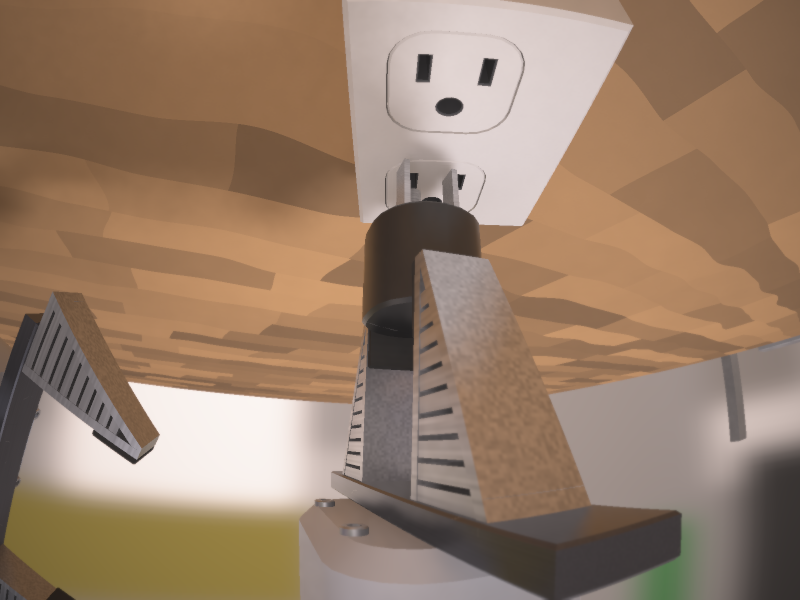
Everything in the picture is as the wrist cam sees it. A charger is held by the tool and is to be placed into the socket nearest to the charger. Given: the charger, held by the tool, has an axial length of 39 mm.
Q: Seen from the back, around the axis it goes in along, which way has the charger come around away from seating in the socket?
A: Clockwise
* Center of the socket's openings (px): [433, 191]
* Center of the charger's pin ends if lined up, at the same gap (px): [433, 195]
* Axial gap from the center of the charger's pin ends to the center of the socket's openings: 1.2 mm
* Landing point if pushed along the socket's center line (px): [419, 176]

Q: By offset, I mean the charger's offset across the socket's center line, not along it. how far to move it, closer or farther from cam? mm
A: farther, 7.7 mm

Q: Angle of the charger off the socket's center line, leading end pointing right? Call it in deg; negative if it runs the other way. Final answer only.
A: 1
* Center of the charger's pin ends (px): [419, 180]
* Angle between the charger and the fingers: 0°
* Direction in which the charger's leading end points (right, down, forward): [0.00, -0.95, 0.33]
